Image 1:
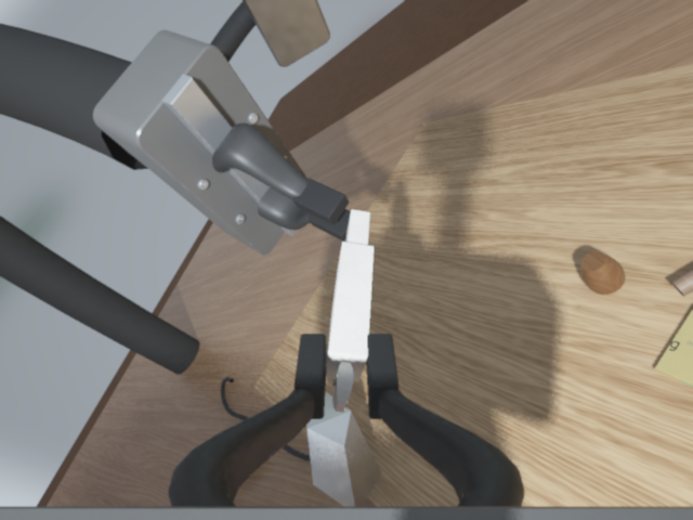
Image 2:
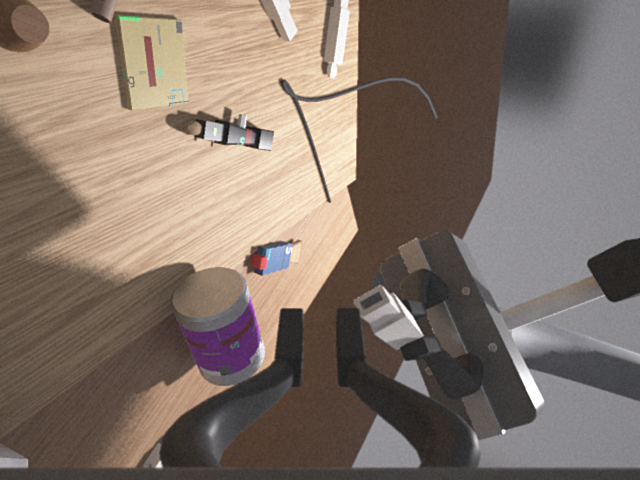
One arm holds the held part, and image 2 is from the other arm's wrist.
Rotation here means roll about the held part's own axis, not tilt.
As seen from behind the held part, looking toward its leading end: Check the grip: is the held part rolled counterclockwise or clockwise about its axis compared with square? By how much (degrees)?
Clockwise, 8°
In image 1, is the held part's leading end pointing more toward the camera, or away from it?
Away
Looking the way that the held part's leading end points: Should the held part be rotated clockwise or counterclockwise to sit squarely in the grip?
Counterclockwise
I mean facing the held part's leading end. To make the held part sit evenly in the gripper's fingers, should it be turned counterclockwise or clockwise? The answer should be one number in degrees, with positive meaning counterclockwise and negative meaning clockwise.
-8
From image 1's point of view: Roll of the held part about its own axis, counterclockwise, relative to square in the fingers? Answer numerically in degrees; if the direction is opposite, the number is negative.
-8
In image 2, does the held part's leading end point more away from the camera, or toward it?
Toward
